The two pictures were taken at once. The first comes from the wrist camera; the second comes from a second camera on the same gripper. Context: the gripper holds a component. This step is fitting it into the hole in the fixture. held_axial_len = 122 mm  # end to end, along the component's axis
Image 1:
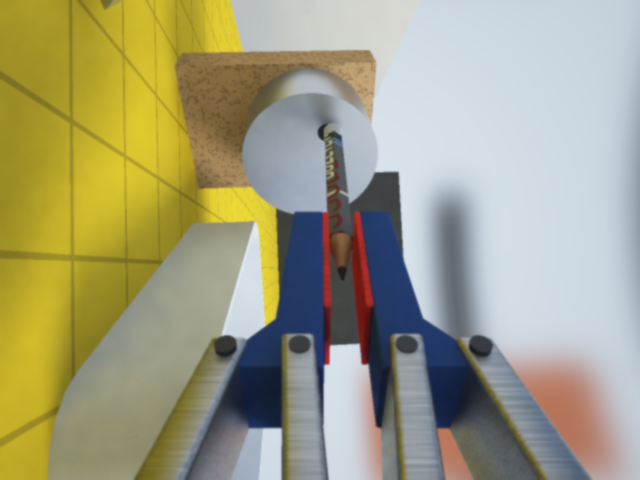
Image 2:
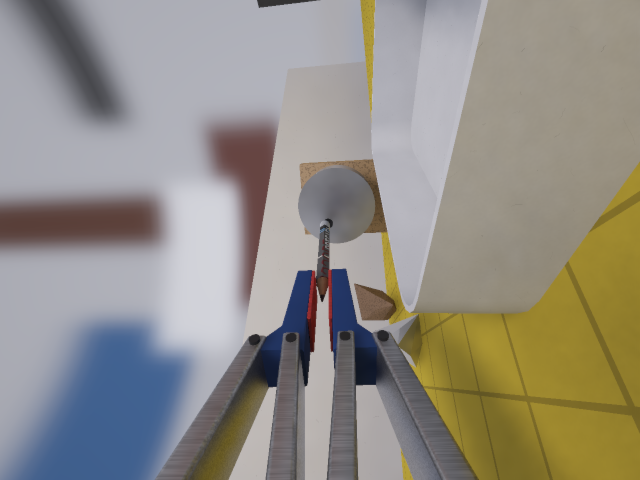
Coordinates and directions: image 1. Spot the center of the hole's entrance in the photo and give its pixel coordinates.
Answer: x=326, y=132
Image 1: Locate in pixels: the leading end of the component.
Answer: x=332, y=131
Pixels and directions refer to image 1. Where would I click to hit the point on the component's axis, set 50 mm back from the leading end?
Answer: x=335, y=173
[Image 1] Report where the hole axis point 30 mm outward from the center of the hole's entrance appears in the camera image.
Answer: x=331, y=160
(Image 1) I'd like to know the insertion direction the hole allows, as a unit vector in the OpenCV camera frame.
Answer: [-0.07, -0.62, 0.78]
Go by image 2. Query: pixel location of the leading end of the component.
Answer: x=324, y=224
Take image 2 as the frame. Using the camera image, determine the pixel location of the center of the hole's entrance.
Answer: x=328, y=223
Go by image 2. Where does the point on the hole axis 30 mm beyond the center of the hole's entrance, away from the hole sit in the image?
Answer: x=325, y=233
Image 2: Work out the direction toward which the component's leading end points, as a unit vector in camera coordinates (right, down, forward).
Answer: [0.02, -0.39, 0.92]
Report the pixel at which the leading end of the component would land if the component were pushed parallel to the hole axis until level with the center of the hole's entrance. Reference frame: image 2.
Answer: x=324, y=224
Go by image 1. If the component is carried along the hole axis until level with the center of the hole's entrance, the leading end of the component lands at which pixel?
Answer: x=332, y=130
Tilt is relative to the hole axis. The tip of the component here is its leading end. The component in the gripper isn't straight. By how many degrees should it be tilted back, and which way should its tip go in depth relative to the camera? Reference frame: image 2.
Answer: 3°, tip away from the camera
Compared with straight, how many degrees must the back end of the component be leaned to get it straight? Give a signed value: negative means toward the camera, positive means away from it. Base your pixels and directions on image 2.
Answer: -3°
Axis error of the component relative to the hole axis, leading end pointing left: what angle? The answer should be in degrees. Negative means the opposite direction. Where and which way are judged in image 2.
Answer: 5
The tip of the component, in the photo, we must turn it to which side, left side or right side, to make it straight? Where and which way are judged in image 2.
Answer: right
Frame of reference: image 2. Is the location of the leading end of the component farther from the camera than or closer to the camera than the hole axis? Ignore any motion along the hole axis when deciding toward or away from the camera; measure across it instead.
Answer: Farther
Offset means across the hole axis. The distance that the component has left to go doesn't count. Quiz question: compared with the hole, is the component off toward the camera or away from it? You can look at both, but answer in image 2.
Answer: Away from it
